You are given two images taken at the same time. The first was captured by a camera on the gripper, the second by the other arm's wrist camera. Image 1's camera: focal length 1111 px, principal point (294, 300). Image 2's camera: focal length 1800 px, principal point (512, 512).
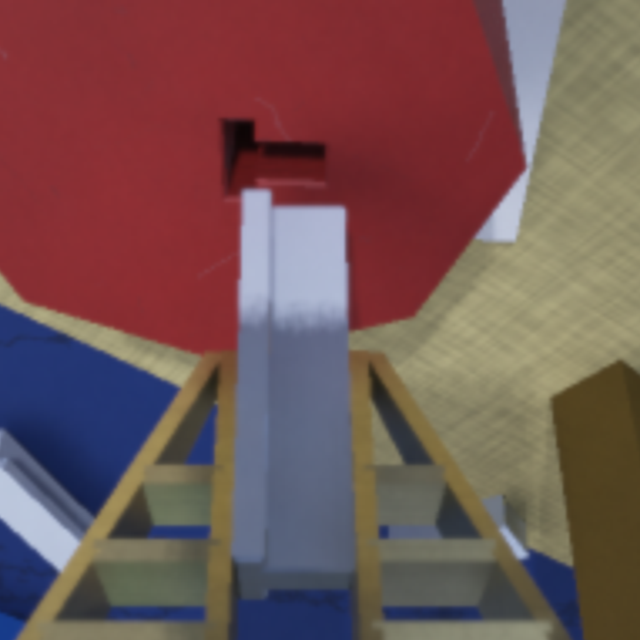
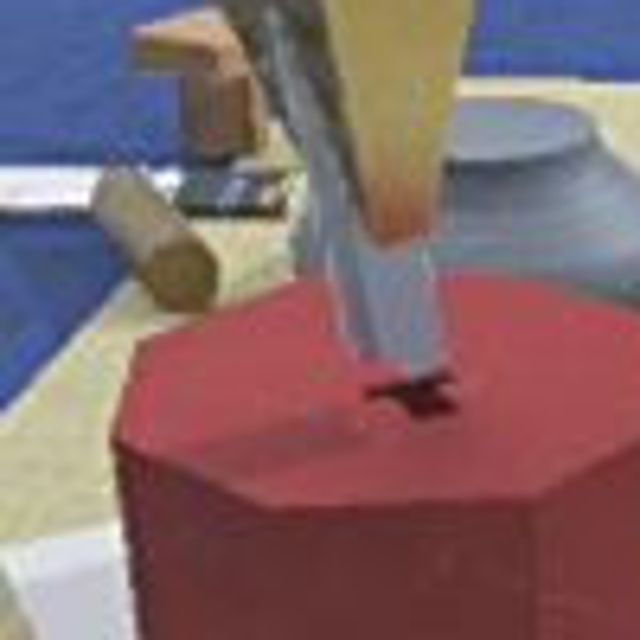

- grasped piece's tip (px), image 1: (294, 218)
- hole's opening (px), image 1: (274, 163)
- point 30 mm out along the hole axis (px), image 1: (258, 342)
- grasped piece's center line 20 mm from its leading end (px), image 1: (294, 359)
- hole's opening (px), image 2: (420, 396)
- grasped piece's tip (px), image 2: (409, 355)
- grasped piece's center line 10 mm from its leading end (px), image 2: (394, 286)
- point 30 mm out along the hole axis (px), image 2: (409, 175)
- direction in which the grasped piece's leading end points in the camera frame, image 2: [0.16, 0.81, 0.57]
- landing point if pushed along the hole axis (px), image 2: (412, 408)
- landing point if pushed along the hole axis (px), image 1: (296, 178)
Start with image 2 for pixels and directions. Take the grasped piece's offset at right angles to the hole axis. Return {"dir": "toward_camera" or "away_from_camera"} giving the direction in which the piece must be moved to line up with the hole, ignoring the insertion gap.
{"dir": "away_from_camera"}
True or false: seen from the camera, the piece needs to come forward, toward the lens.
False
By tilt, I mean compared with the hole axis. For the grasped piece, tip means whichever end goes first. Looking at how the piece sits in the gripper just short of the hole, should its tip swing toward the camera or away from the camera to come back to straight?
Its tip should swing 6° toward the camera.
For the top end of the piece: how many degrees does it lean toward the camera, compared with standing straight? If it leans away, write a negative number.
+6°
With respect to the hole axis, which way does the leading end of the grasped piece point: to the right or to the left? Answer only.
right
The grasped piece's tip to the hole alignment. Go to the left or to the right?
right
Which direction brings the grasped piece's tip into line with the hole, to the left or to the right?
right
